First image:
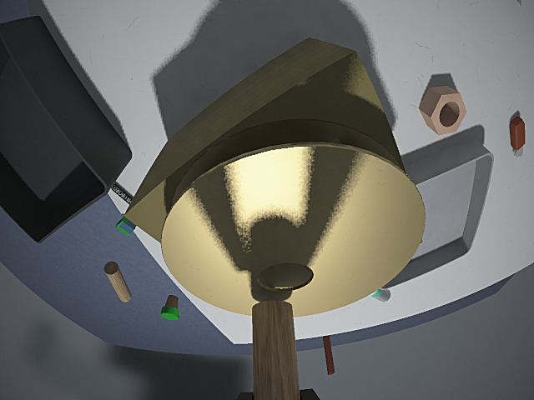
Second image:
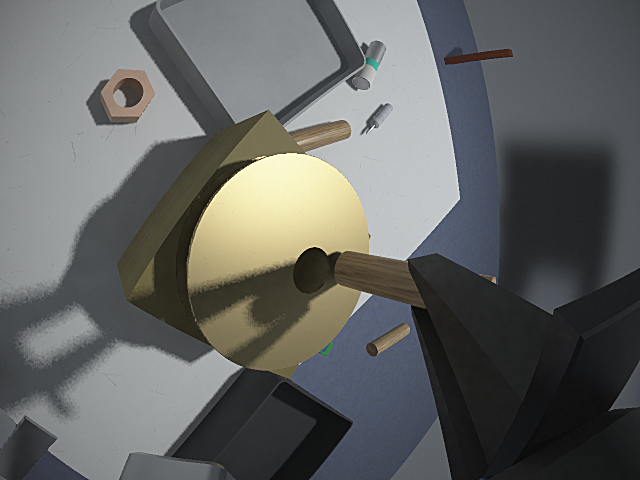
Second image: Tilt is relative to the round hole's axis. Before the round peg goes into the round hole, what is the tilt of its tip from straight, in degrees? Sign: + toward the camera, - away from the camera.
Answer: +1.9°
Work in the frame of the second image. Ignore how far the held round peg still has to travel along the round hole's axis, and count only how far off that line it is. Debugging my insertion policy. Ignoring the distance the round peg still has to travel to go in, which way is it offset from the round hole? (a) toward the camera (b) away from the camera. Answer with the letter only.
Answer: b
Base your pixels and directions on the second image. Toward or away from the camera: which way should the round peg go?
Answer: Toward the camera
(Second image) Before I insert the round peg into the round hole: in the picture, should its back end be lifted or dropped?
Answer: Dropped
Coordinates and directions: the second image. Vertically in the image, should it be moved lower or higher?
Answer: Lower
